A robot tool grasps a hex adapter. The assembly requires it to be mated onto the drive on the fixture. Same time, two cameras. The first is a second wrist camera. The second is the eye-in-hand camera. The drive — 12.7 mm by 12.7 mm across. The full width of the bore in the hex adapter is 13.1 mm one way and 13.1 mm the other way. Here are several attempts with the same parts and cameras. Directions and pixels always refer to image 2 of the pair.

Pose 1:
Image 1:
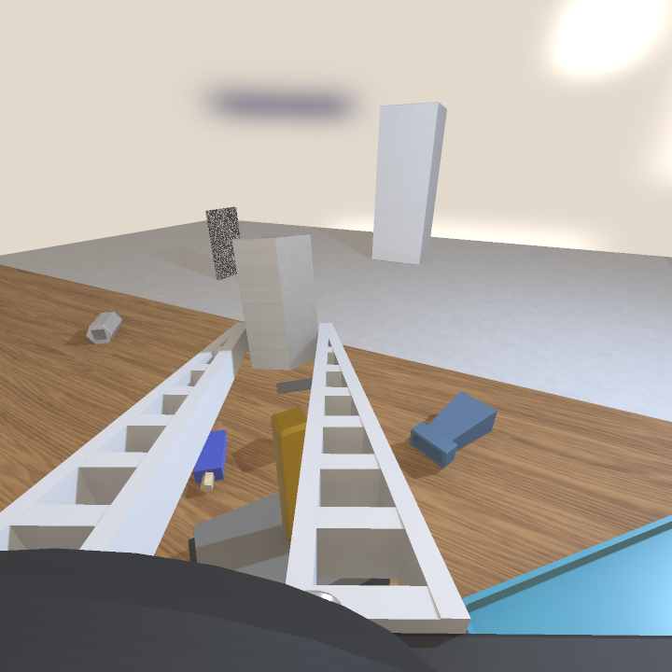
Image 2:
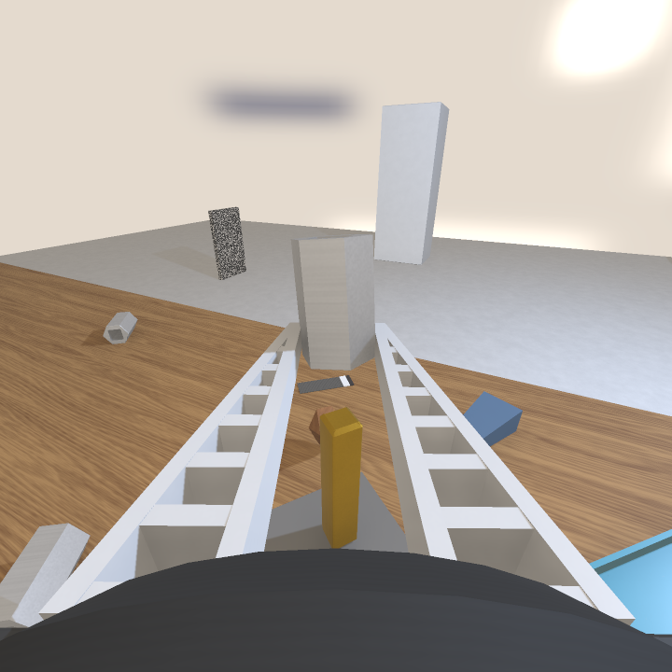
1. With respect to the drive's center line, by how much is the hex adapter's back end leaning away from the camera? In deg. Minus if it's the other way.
8
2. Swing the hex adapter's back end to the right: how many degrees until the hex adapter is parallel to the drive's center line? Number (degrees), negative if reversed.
4
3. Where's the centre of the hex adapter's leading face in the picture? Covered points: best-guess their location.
(338, 356)
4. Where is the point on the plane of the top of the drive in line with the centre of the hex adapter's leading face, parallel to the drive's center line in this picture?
(337, 413)
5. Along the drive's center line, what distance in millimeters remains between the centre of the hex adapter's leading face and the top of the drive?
25.5 mm

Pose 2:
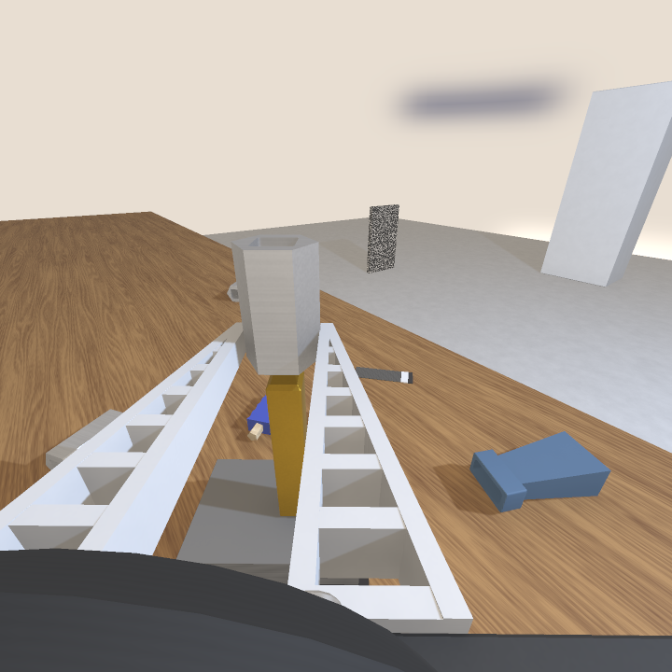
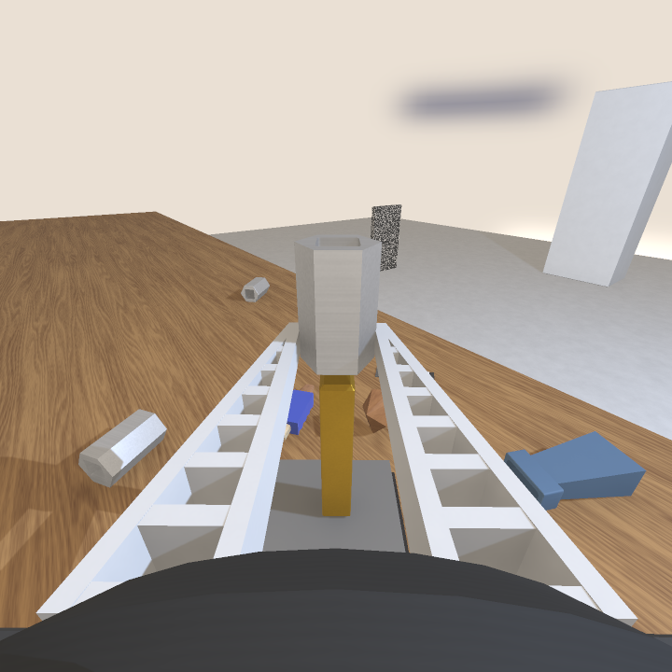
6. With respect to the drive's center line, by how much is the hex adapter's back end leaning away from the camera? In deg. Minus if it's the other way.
0
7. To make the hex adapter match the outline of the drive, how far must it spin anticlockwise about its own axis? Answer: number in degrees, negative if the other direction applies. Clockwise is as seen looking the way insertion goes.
0
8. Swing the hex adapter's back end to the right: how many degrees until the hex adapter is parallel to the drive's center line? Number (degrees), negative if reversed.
0
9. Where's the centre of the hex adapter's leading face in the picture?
(337, 357)
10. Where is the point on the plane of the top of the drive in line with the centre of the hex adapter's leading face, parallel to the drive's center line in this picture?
(337, 376)
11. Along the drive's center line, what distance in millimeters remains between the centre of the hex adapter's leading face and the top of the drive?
8.2 mm

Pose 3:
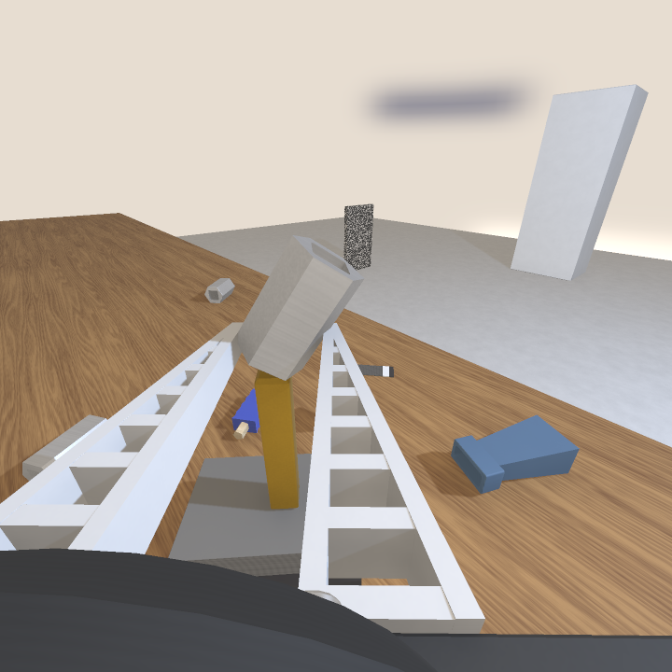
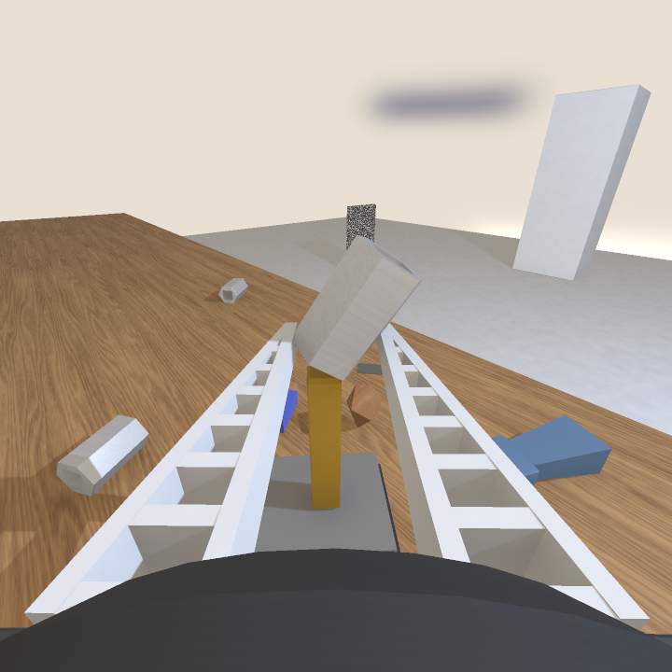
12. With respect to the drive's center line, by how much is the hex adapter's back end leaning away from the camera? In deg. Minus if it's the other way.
0
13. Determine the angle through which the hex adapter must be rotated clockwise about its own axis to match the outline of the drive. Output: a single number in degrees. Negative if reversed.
3
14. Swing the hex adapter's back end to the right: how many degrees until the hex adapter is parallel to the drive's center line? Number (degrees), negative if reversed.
-32
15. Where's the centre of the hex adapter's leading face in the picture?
(323, 354)
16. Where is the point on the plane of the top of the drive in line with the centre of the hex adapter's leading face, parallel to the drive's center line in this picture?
(323, 376)
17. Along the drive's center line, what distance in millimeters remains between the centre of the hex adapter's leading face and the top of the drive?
9.1 mm

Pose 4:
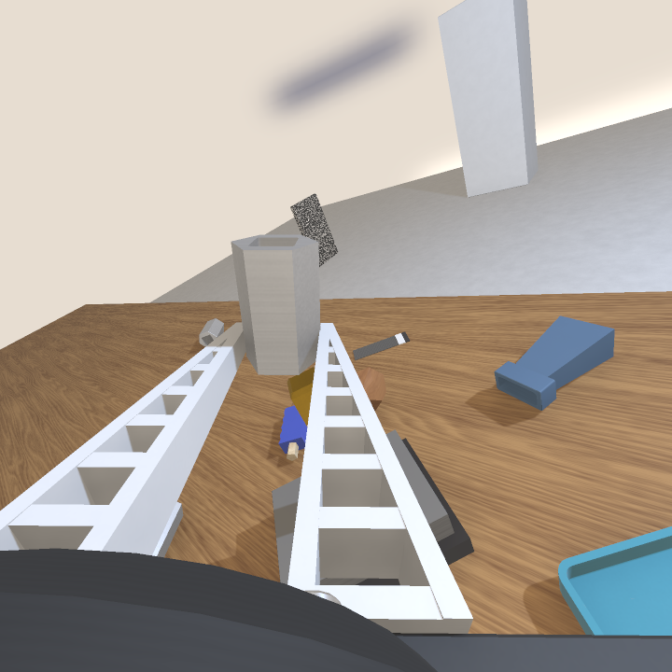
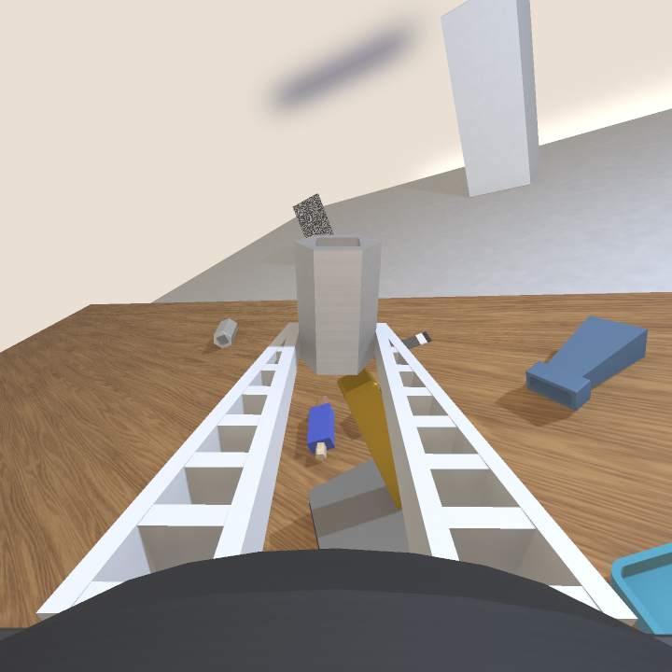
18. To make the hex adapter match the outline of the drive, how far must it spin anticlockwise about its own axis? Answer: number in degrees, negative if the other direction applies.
15
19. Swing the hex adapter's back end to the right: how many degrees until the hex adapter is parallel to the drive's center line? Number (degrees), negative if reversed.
-21
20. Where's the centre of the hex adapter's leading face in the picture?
(337, 357)
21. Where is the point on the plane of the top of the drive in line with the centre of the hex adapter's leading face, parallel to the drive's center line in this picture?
(347, 379)
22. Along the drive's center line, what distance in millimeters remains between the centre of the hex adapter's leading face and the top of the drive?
10.5 mm
